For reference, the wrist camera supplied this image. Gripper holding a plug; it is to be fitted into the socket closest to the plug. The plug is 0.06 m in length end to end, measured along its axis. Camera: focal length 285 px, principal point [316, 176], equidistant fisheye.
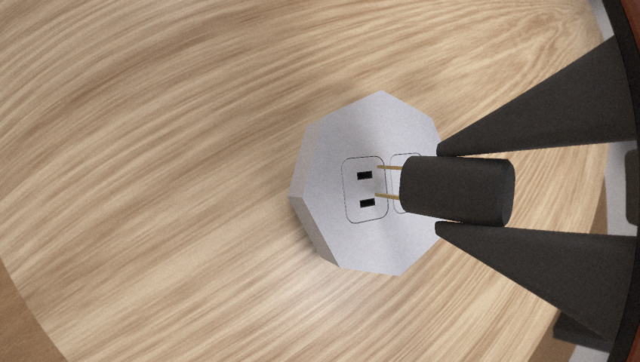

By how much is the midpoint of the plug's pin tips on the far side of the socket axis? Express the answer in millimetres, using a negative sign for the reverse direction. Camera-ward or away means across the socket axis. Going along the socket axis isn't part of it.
6
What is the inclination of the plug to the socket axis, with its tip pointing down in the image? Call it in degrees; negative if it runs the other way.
-6
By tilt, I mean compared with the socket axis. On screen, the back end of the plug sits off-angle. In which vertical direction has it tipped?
Down
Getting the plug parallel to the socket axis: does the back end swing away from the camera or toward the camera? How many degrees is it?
13° toward
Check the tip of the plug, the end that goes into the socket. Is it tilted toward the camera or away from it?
Toward the camera
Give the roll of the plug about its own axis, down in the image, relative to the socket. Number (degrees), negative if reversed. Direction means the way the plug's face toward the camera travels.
-9
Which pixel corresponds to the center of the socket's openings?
[366, 189]
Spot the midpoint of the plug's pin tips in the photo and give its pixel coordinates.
[379, 180]
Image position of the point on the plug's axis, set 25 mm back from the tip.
[425, 185]
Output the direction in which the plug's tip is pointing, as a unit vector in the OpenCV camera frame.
[-0.58, -0.07, 0.81]
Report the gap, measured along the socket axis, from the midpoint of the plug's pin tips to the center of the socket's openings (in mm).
3
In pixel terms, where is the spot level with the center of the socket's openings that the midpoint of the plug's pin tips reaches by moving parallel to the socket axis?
[376, 180]
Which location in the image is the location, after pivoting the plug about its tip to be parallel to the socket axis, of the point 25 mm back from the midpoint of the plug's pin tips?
[417, 179]
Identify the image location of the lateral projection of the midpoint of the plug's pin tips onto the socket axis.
[369, 189]
